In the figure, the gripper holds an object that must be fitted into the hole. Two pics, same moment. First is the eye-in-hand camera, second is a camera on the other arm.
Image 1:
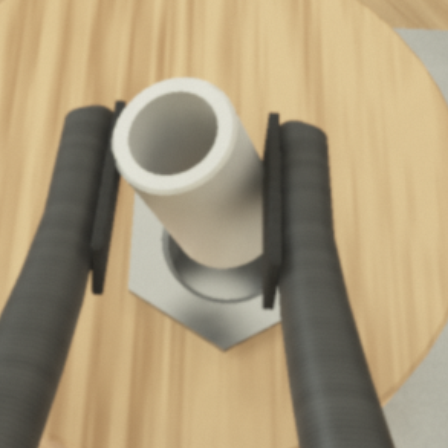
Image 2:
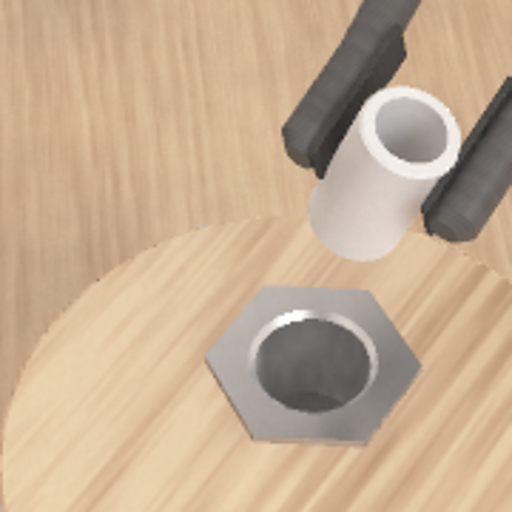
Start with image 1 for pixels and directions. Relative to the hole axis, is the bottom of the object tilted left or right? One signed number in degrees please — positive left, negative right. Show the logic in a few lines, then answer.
Bottom at (227, 214)
20 mm back along its center line: (184, 150)
If it were straight, that would be at (237, 148)
The difference has a component of 52.7 px left
At about 8.34 px/mm, that's 52.7 / 8.34 = 6.3 mm
Its top leans asin(6.3 / 20) = 18° that way, so its bottom points right
Final answer: -18
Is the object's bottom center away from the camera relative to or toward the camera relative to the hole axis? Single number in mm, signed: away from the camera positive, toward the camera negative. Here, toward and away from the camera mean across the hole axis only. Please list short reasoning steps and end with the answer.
Image 1: bottom at (227, 214), hole at (226, 240)
Image 2: bottom at (355, 217), hole at (312, 360)
Let g be the gap along the axis, d the offset away from image 1's camera, and s the offset to the right in image 1
s ≈ -0.5 mm
In image 1 it looks 3.5 mm out along the axis: 0.37 g + 0.93 d = 3.5
In image 2 it looks 22.5 mm out along the axis: 0.6 g - 0.64 d + 0.49 s = 22.5
Solving: g = 29.4 mm, d = -7.9 mm
Final answer: -7.9
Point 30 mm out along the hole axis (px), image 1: (239, 161)
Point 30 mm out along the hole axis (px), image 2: (319, 243)
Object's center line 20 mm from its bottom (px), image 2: (400, 148)
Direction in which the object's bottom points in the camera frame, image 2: [-0.23, 0.40, 0.89]
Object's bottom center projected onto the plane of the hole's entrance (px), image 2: (345, 333)
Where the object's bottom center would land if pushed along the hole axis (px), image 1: (215, 285)
